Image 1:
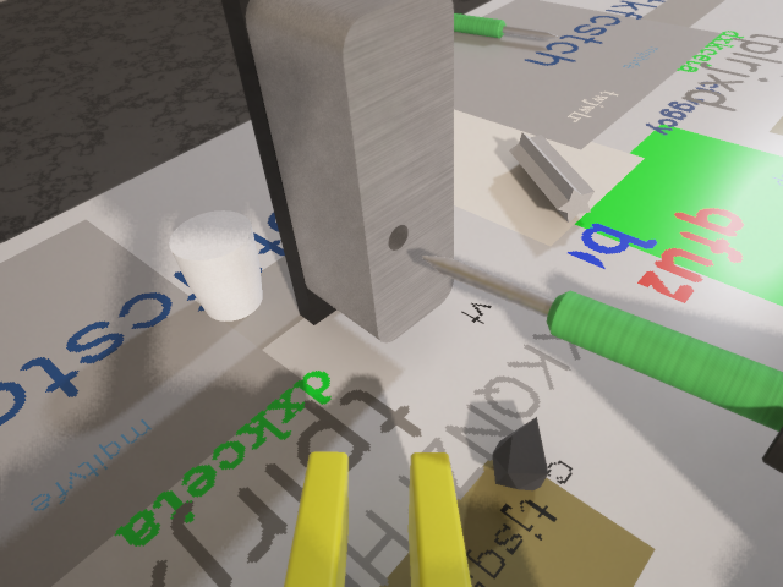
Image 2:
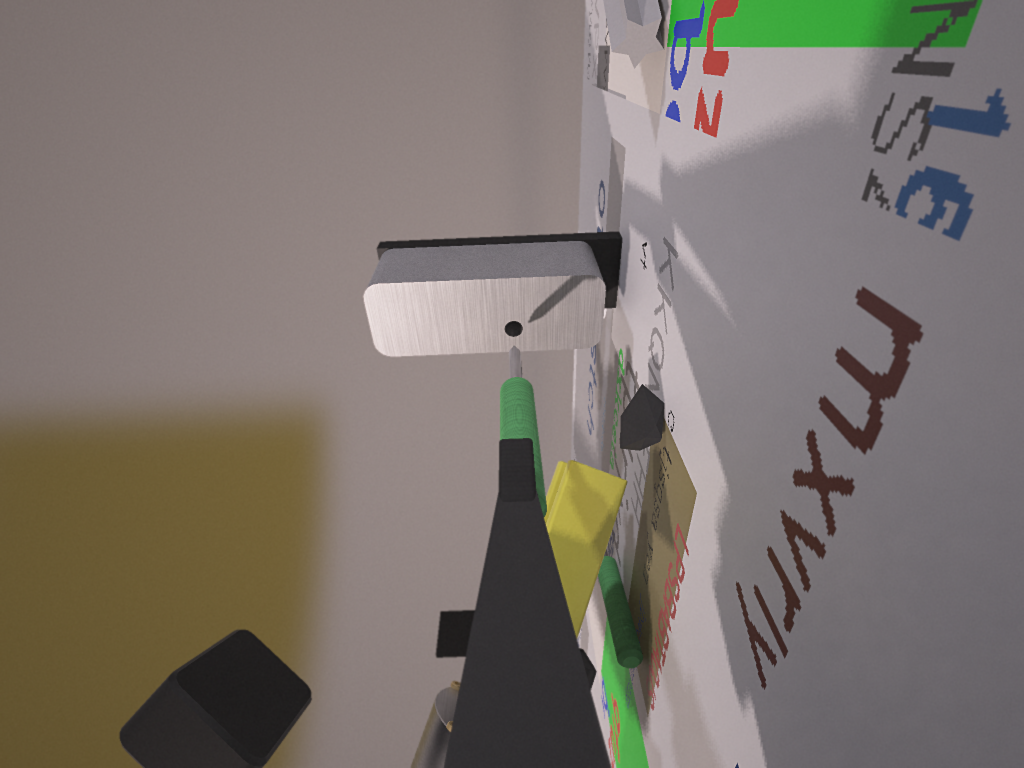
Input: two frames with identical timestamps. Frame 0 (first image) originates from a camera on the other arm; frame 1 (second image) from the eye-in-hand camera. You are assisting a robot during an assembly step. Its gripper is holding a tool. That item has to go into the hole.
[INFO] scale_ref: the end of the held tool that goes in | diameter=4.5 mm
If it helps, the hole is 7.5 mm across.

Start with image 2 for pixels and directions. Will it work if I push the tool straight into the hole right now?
No. Tilt the tool's tail end 9 deg farther from the camera, pivoting on its tip. Move the tool 1.6 mm closer to the camera. Then push it straight in.
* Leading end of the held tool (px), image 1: [422, 256]
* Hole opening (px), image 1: [398, 237]
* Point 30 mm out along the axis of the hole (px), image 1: [486, 287]
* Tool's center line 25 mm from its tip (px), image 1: [510, 292]
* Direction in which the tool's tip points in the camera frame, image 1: [-0.81, -0.37, 0.46]
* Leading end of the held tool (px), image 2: [514, 346]
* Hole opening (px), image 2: [513, 328]
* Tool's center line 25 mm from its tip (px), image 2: [515, 374]
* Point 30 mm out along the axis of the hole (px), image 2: [515, 371]
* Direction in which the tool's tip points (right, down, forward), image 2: [-0.02, -0.46, 0.89]
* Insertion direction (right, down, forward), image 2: [-0.02, -0.60, 0.80]
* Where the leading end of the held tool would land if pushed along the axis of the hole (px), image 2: [513, 332]
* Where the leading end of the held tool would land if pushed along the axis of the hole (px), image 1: [394, 240]
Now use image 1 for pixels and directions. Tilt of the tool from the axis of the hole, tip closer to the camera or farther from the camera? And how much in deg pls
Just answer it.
6 deg closer
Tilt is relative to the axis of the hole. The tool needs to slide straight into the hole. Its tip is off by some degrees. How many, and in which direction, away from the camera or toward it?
6 degrees, toward the camera.
